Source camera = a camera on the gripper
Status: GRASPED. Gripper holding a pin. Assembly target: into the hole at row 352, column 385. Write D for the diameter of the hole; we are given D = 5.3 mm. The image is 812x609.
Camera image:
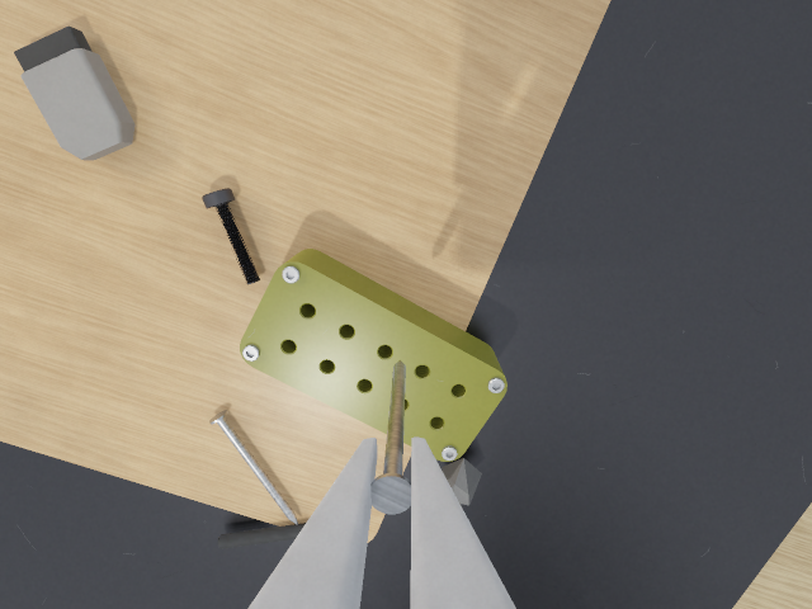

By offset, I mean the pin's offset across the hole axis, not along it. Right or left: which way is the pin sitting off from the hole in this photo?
right
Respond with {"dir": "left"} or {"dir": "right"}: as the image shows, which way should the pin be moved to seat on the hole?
{"dir": "left"}
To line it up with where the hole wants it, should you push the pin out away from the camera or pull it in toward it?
Push out
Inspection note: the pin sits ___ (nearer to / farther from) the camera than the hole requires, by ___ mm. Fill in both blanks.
Nearer to, 6.1 mm
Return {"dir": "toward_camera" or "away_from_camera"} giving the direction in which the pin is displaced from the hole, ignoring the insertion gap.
{"dir": "toward_camera"}
